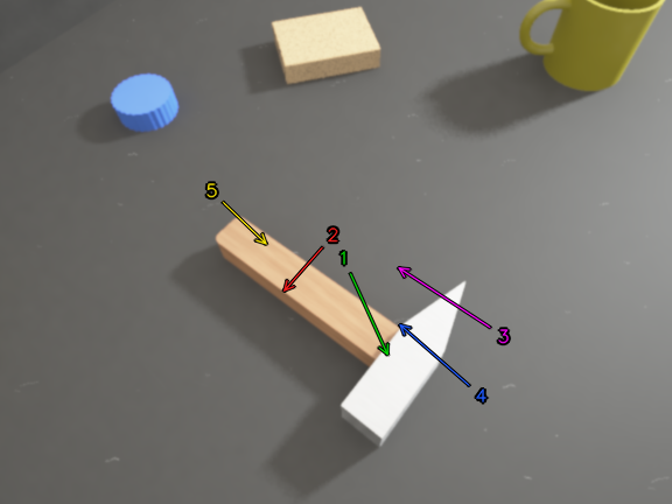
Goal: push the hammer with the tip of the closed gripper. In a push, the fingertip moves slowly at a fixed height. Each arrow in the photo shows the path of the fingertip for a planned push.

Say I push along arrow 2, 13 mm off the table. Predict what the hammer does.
It slides, and turns counterclockwise by about 15° (seen from above).
